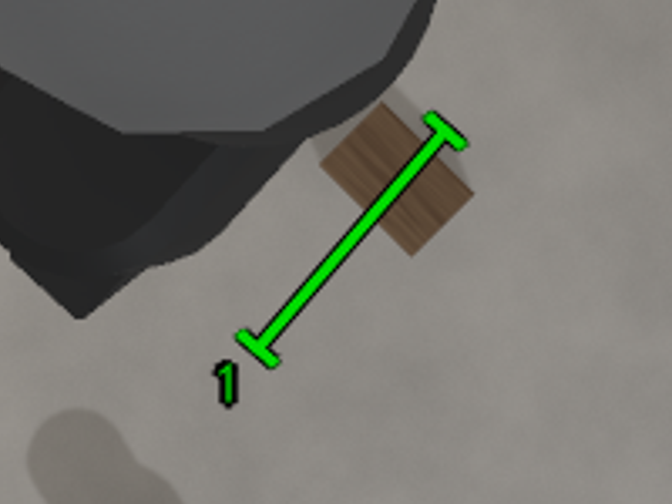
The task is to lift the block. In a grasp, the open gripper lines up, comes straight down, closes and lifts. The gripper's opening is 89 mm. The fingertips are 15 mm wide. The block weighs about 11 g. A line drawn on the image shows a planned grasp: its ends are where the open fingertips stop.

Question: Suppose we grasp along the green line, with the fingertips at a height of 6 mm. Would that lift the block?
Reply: Yes
